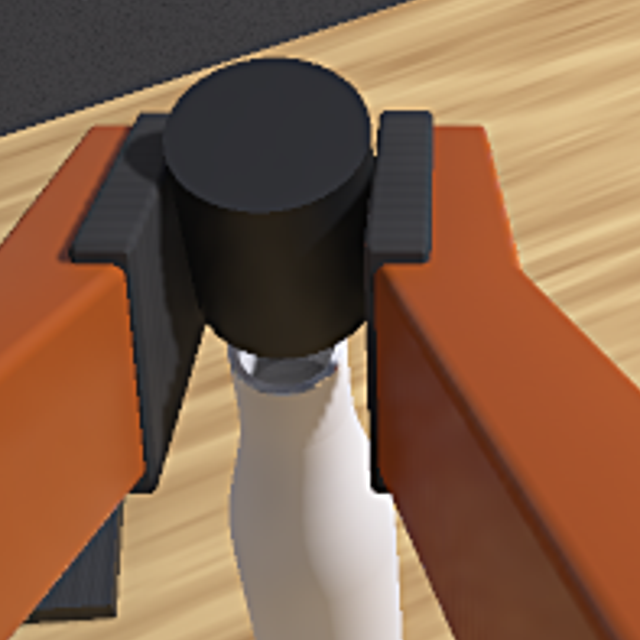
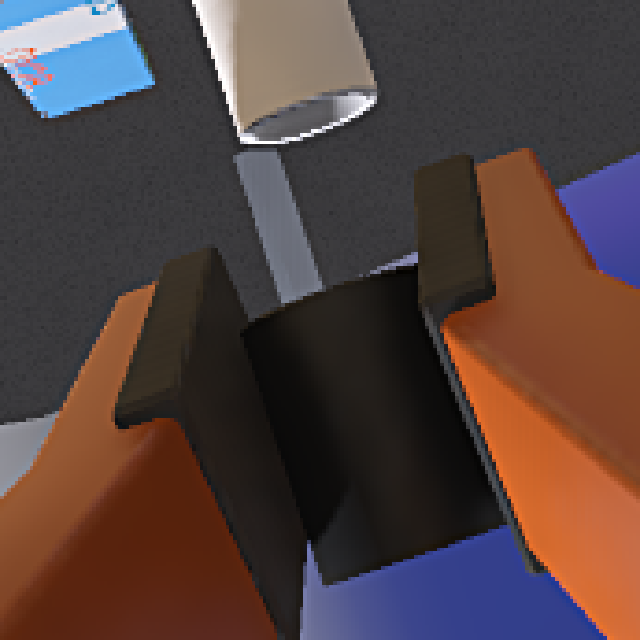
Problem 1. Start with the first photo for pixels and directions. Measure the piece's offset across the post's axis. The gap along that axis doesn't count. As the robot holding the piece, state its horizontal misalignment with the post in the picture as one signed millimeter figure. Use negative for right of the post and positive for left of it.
-1.0 mm
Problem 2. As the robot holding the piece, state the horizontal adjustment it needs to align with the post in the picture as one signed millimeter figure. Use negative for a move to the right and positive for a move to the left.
+1.0 mm
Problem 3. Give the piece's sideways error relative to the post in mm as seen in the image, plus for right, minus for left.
+1.0 mm
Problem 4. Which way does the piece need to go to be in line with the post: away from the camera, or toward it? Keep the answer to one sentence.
It needs to go away from the camera.
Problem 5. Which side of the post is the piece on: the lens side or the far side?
the lens side
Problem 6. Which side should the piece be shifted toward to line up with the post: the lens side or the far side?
the far side
